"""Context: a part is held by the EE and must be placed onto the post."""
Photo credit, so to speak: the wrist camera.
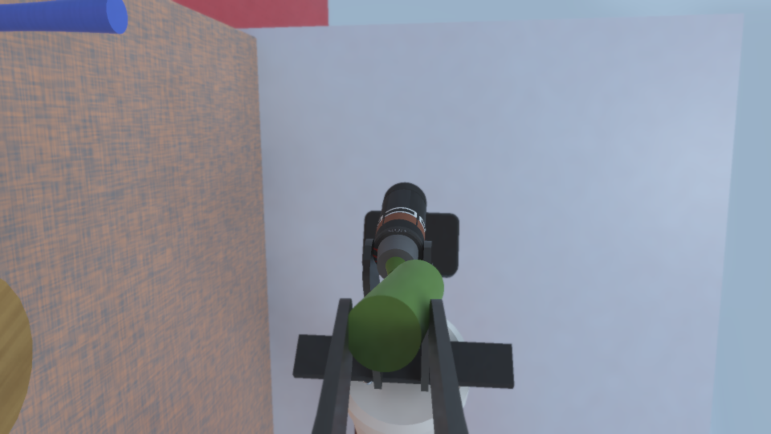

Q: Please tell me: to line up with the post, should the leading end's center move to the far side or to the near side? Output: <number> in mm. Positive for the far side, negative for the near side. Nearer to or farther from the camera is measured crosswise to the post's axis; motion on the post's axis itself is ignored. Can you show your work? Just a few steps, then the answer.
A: Leading end at [416, 287], post at [394, 275]
Gap along the axis ≈ 8.6 mm
Pushed straight on, it lands at [417, 274]
Its miss has a component of 3.6 px to the near side
Scale that way ≈ 2.66 px/mm
Offset = 3.6 / 2.66 = 1.4 mm
=> 1.4
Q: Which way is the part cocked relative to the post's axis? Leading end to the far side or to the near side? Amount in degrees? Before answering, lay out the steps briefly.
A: Leading end at [416, 287]
50 mm back along its center line: [386, 328]
If it were straight, that would be at [409, 389]
The difference has a component of 51.3 px to the near side
At about 3.49 px/mm, that's 51.3 / 3.49 = 14.7 mm
Its rear end leans asin(14.7 / 50) = 17° that way, so its leading end points to the far side
=> 17 degrees to the far side
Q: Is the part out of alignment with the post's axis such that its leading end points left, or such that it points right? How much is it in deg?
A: 8 degrees right
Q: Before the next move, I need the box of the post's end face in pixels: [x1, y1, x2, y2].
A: [388, 269, 401, 281]
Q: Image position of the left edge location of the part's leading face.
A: [389, 283]
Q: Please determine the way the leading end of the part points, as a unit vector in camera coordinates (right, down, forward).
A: [0.19, -0.08, 0.98]
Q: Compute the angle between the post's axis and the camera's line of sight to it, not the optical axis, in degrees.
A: 28
